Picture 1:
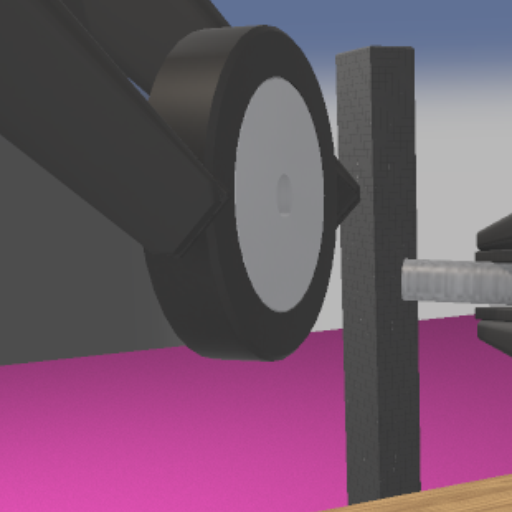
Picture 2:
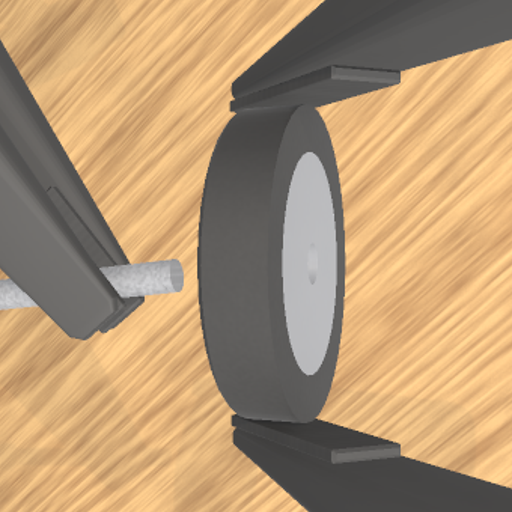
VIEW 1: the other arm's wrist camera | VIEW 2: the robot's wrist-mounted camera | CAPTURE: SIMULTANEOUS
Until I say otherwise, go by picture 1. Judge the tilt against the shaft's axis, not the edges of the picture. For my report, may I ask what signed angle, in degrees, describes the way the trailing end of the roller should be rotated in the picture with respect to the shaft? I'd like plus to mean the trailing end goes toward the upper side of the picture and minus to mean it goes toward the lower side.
+2°
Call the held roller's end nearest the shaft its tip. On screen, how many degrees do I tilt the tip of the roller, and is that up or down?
2°, down
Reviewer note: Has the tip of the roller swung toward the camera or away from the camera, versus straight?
The tip has swung 6° toward the camera.
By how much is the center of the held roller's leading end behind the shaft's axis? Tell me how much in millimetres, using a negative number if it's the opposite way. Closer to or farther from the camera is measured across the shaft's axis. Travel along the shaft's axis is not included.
-1
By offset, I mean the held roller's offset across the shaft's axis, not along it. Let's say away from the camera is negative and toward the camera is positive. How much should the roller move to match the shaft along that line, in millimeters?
-1 mm
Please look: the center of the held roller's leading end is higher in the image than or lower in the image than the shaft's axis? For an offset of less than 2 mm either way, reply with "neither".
Higher
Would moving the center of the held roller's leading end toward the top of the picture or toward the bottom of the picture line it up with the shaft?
Down
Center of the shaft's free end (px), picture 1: (404, 279)
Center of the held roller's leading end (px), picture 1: (284, 196)
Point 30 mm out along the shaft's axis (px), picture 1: (206, 271)
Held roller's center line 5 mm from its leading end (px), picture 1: (253, 196)
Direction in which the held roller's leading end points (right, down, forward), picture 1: [0.95, 0.02, -0.30]
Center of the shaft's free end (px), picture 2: (177, 275)
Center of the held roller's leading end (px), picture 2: (250, 263)
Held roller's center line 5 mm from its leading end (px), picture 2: (281, 263)
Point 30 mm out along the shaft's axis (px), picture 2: (344, 257)
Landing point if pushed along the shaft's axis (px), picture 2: (148, 275)
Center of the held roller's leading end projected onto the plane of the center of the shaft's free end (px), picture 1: (406, 199)
